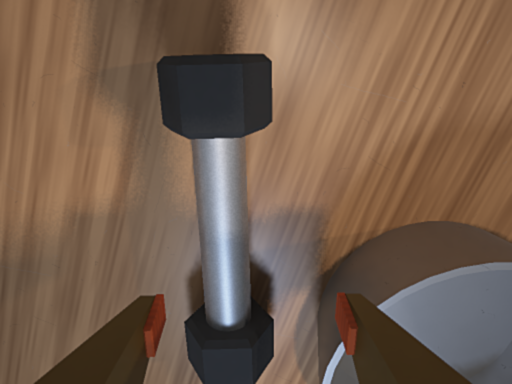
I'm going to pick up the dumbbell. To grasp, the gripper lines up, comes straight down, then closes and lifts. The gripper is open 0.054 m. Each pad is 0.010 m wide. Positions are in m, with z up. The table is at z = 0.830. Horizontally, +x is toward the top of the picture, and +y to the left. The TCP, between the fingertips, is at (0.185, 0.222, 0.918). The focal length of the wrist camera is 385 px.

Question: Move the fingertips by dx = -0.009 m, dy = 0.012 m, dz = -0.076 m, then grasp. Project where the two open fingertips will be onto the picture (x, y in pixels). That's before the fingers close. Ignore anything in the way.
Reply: (172, 226) and (279, 226)

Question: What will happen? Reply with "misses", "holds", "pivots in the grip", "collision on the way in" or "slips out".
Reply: holds
